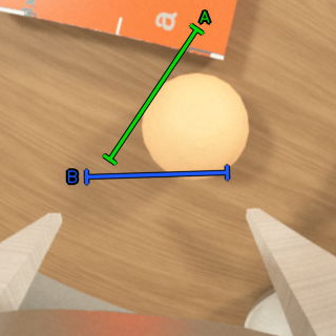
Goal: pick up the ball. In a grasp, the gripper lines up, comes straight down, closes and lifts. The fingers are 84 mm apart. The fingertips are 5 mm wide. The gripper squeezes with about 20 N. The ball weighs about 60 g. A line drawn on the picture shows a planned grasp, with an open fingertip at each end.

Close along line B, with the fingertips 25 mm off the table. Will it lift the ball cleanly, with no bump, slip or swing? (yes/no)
no
